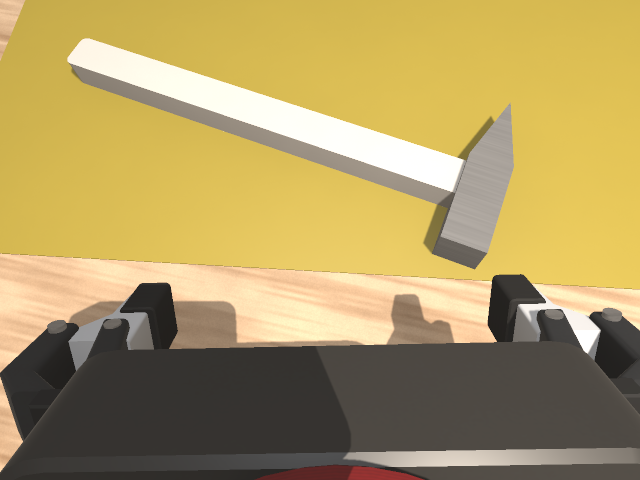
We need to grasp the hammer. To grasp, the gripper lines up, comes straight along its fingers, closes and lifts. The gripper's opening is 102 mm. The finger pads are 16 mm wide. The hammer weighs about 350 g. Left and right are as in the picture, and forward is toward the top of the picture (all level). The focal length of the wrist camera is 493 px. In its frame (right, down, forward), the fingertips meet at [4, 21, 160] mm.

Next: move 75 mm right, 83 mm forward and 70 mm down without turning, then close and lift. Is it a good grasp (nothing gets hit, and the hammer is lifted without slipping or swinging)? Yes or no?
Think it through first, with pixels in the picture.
Open fingertips: [377, 186] and [576, 180]
Their height above the table: 19 mm
Way in: clear.
The fingers overlap it by 14 mm from their tips.
Width at the pads: 33 mm
Once gripped, the pads press on it about 30° from head-on.
Weight: about 350 g
Center of mass: [441, 181]
That's more twist than the pads can resist.
Answer: No

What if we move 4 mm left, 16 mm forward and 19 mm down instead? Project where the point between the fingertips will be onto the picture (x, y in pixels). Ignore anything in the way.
[320, 275]

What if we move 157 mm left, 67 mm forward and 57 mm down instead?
[11, 205]

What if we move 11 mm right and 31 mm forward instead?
[362, 217]
